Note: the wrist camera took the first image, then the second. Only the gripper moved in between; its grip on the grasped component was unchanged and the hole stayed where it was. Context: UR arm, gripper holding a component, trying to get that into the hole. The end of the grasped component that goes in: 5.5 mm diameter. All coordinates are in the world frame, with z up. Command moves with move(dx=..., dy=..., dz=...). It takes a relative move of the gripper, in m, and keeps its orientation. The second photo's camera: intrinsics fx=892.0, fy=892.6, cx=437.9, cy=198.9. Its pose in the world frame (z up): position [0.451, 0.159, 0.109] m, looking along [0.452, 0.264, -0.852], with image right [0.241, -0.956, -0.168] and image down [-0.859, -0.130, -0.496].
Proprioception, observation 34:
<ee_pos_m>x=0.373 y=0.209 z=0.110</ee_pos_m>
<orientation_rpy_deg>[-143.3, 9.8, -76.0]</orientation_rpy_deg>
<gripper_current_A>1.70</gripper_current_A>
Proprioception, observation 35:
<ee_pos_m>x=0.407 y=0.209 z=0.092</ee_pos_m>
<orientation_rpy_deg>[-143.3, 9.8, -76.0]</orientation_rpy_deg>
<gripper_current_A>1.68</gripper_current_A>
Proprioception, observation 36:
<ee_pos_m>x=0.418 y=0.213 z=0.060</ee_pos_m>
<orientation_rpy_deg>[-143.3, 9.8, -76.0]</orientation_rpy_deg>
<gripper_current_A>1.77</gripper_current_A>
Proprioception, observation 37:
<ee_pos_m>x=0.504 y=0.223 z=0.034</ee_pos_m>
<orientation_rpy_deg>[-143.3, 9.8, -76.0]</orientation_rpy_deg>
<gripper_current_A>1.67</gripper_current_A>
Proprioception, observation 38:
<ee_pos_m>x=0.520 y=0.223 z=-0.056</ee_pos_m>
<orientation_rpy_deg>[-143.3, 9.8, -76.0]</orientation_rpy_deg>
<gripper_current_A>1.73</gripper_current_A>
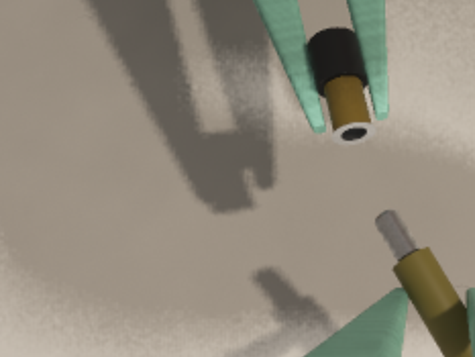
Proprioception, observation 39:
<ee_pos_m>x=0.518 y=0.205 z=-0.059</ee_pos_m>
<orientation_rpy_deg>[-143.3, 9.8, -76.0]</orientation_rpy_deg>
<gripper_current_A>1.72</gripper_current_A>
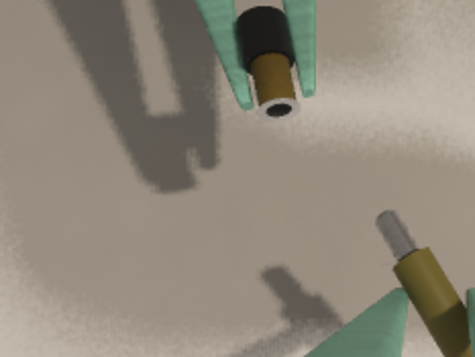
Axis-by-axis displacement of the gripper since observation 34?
x=0.145 y=-0.004 z=-0.169
